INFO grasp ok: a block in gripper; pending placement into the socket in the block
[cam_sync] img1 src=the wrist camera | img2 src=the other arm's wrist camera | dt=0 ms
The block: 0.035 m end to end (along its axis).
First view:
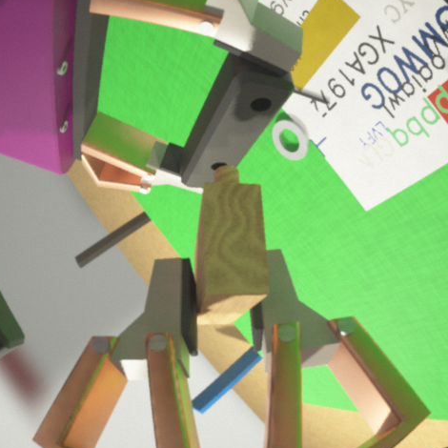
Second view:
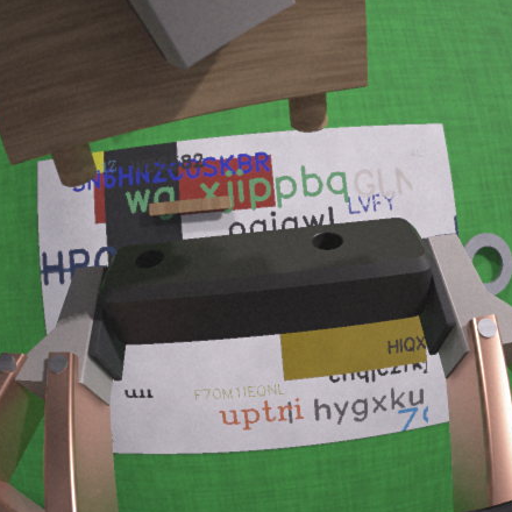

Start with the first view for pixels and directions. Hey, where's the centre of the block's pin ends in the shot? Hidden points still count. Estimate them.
[218, 204]
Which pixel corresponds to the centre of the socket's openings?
[237, 139]
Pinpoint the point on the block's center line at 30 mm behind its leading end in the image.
[221, 298]
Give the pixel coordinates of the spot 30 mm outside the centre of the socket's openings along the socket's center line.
[246, 213]
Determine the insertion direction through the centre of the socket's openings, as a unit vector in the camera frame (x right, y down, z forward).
[-0.07, -0.94, 0.34]
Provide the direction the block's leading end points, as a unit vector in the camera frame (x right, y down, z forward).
[-0.03, -0.93, 0.37]
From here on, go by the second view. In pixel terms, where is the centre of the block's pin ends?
[195, 150]
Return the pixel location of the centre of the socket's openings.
[236, 249]
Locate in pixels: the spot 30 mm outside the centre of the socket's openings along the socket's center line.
[216, 123]
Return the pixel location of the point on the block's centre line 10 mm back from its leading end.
[185, 95]
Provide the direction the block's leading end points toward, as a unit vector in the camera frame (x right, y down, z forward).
[0.10, 0.81, 0.58]
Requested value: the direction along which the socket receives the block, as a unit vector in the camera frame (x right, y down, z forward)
[0.09, 0.84, 0.54]
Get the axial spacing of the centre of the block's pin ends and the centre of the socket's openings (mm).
29.1 mm
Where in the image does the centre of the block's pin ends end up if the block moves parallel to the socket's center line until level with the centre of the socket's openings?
[220, 281]
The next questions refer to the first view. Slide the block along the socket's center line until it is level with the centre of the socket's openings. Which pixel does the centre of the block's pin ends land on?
[212, 130]
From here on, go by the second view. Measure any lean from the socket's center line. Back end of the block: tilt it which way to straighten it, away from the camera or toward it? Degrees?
Away from the camera, 2.7°
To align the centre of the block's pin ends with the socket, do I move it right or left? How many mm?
Right, 4.6 mm
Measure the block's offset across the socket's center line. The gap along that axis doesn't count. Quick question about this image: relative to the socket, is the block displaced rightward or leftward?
It's displaced leftward.
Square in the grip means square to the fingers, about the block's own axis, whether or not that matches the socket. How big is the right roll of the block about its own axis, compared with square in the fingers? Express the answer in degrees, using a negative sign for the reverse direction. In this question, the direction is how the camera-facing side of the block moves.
-9.1
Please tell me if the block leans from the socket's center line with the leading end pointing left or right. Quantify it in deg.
Right, 1.0°
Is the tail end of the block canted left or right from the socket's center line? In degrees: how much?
Left, 1.0°
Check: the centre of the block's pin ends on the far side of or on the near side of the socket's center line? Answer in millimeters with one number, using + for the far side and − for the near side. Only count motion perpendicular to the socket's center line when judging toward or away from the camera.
-10.5
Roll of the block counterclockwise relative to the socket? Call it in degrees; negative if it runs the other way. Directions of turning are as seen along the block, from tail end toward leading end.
13.0
